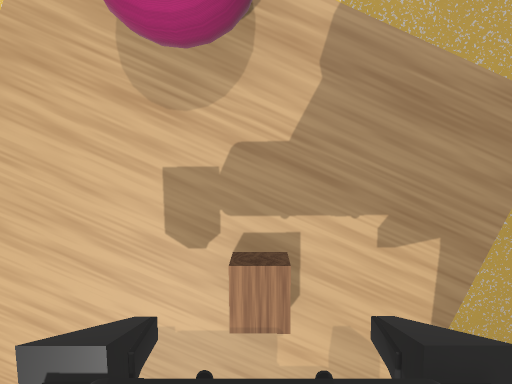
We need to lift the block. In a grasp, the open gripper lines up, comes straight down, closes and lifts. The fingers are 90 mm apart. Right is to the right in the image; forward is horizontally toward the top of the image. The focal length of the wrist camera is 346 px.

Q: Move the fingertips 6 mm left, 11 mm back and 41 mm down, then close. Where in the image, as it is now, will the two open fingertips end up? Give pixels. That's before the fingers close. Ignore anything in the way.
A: [169, 309] and [334, 308]

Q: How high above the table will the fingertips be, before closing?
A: 13 mm

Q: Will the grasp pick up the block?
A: Yes
